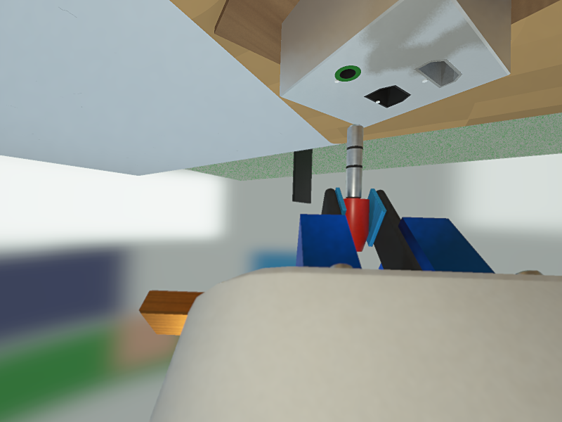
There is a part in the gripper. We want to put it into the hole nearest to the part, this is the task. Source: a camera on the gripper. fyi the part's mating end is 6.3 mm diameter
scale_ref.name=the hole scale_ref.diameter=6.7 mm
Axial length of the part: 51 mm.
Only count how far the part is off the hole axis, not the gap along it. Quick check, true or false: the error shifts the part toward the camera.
True

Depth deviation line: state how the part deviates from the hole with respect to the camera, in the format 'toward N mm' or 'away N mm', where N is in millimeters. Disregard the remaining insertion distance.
toward 4.2 mm

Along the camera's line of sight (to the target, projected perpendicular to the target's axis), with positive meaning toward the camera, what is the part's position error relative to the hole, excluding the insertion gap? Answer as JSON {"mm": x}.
{"mm": 4.2}

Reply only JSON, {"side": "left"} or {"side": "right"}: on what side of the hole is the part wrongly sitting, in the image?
{"side": "right"}

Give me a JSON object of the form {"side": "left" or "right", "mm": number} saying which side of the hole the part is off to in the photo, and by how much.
{"side": "right", "mm": 3.6}
